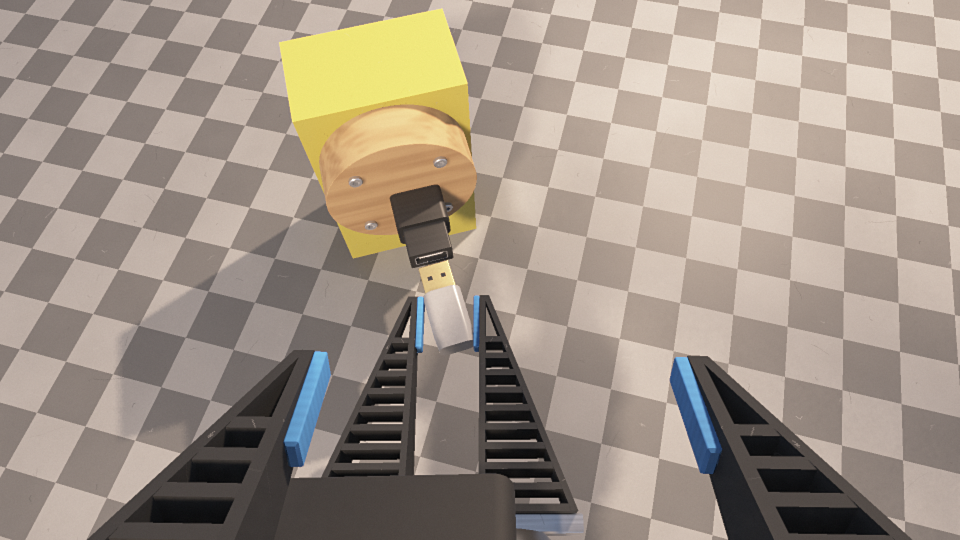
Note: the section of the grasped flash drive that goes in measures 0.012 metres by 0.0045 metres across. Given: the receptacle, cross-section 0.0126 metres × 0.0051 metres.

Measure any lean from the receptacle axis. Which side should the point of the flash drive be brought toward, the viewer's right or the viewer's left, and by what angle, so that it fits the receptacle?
The viewer's right, 2°
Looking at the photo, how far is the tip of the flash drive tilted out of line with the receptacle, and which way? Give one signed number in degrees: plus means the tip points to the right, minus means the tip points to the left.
-2°
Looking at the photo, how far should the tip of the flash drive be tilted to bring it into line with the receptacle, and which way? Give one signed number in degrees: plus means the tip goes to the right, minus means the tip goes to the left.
2°
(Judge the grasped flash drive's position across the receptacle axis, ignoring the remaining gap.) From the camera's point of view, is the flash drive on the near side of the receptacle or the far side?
The near side.
